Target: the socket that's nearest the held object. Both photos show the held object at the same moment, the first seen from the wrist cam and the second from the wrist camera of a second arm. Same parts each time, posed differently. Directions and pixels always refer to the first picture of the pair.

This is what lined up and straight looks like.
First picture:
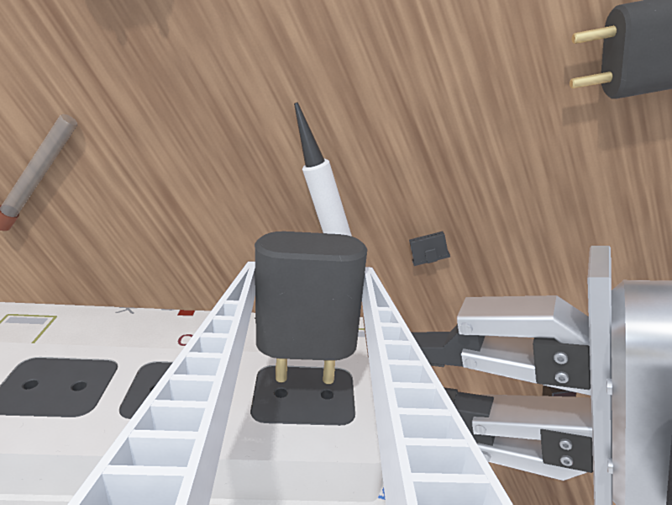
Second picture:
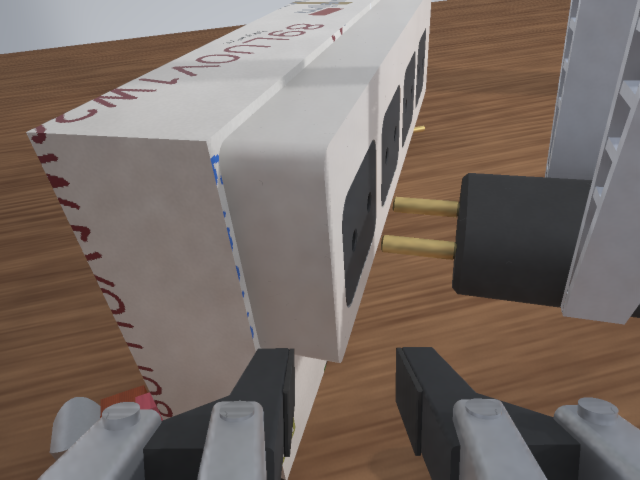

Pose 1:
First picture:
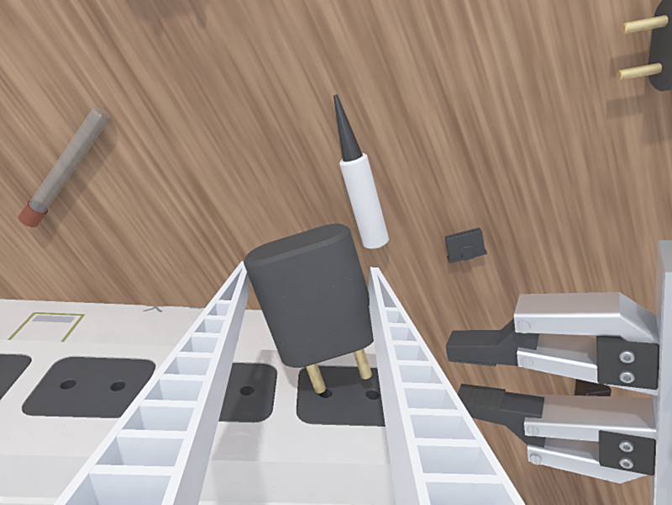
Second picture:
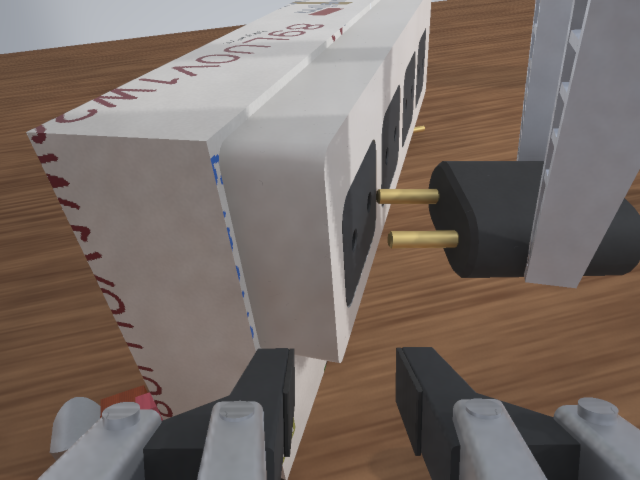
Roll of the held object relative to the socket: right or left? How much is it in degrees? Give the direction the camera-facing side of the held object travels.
Right, 5°
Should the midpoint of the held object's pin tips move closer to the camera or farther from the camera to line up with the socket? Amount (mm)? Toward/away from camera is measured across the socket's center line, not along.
Farther, 0.3 mm
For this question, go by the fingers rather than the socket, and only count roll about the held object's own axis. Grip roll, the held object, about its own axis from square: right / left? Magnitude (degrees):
Right, 4°
